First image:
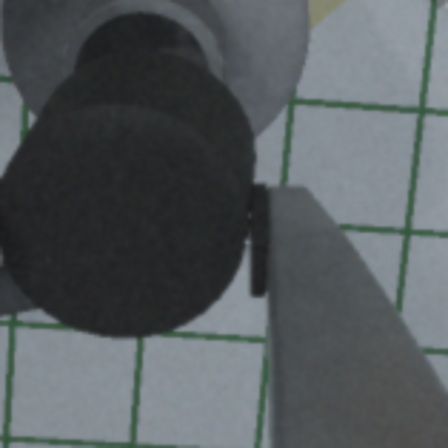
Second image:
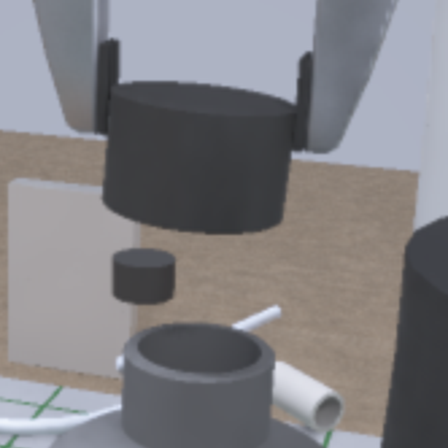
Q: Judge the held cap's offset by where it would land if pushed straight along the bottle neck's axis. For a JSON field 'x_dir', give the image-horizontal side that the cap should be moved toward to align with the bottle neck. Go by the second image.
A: right
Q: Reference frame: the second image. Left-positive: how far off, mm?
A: 2.4 mm
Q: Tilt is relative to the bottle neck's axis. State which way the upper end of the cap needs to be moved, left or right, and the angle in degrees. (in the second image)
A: Left, 3 degrees
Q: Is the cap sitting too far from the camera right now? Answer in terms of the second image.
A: Yes
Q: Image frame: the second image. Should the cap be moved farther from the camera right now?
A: No
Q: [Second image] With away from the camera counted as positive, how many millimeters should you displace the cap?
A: -2.8 mm
